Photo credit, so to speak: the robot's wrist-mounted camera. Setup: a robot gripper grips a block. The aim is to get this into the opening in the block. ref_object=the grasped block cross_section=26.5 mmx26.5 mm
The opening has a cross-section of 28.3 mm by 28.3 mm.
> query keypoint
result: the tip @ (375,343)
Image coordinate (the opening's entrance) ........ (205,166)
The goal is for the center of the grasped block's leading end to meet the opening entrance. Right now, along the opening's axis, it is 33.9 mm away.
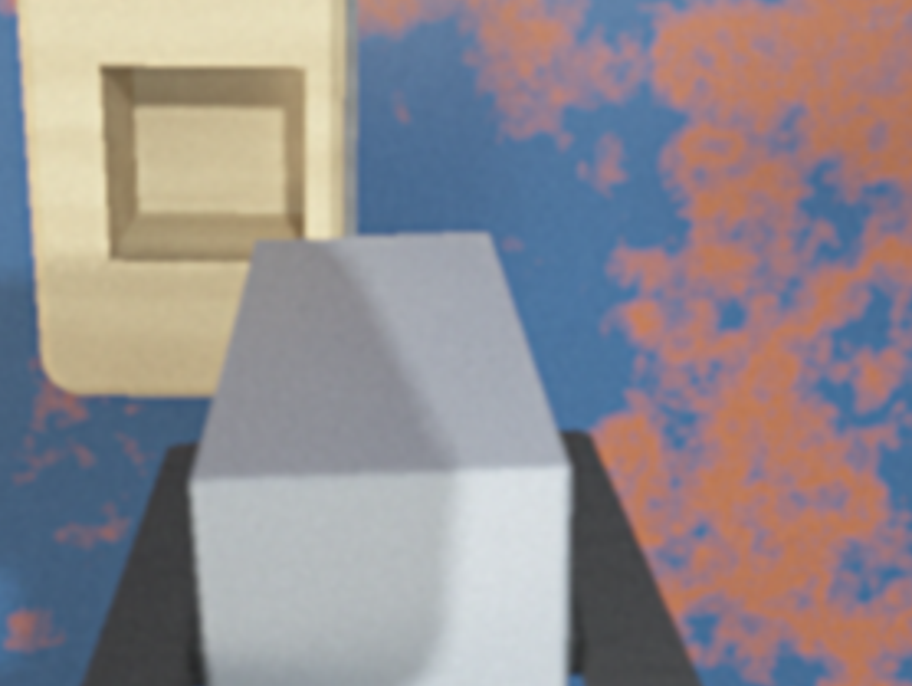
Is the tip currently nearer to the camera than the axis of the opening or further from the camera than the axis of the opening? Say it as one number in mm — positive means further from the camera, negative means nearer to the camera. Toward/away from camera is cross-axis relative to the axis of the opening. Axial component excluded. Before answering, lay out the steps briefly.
Tip at (375,343), opening at (205,166)
Gap along the axis ≈ 33.9 mm
Pushed straight in, it lands at (372,255)
Its miss has a component of 56.0 px further from the camera
Scale that way ≈ 6.8 px/mm
Offset = 56.0 / 6.8 = 8.2 mm
Answer: 8.2
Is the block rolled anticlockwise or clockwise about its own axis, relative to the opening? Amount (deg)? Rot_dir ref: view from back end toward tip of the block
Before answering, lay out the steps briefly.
Across its tip, its midline runs from (267,347) to (484,339)
Matched to the opening, that would run from (266,342) to (484,344)
So it's rolled about 3° anticlockwise
Answer: 3° anticlockwise
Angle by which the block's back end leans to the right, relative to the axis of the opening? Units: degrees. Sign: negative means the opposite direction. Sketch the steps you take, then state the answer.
Tip at (375,343)
50 mm back along its center line: (383,575)
If it were straight, that would be at (383,575)
The difference has a component of 0.0 px to the left
At about 12.48 px/mm, that's 0.0 / 12.48 = 0.0 mm
Its back end leans asin(0.0 / 50) = 0° that way
Answer: 0
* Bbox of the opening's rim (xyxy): [98, 64, 306, 263]
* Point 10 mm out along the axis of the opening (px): (196,184)
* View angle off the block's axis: 22°
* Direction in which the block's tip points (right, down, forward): [-0.01, -0.29, 0.96]
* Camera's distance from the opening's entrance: 17.9 cm
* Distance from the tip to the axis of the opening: 26.9 mm
